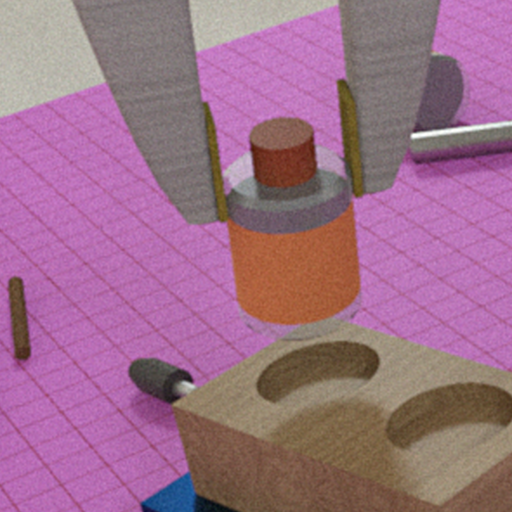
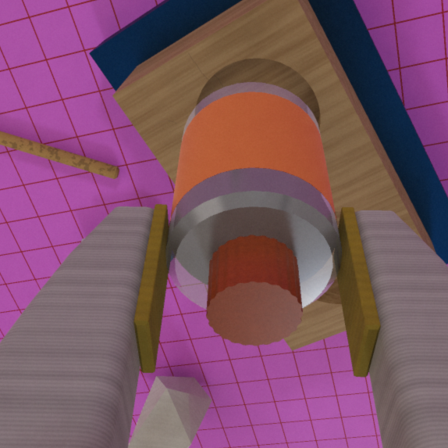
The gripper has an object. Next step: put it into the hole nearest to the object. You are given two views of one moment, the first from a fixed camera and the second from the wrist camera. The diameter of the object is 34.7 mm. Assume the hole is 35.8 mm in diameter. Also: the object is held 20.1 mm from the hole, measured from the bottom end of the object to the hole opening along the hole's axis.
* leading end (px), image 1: (301, 308)
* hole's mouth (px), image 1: (318, 372)
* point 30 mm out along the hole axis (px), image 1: (296, 280)
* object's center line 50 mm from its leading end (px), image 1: (284, 158)
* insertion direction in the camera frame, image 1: [0.14, 0.91, 0.40]
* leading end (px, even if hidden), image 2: (251, 141)
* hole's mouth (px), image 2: (257, 121)
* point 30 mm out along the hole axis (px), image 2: (249, 166)
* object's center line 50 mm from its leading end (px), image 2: (253, 283)
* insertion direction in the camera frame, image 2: [0.11, -0.51, 0.85]
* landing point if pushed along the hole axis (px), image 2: (256, 113)
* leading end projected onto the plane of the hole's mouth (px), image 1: (315, 369)
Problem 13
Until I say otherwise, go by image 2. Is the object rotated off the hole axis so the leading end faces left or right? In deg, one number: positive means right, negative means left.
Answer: -6.1
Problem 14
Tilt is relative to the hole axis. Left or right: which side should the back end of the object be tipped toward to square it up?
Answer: Left
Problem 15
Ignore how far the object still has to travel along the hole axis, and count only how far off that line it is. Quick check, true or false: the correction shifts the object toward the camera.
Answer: False
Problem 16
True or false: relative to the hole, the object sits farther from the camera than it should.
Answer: False
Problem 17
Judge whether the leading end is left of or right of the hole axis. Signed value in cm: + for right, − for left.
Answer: -0.06
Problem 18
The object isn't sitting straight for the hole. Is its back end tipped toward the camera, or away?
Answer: Away
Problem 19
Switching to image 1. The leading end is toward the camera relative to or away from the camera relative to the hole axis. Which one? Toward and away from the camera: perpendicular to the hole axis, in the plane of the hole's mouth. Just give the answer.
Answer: away
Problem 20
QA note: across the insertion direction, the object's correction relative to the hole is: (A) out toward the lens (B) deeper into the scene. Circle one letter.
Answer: A
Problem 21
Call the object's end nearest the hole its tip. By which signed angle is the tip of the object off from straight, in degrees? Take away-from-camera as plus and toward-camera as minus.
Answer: +9.0°
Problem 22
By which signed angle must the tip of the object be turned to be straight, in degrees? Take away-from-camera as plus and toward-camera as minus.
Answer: -9.0°
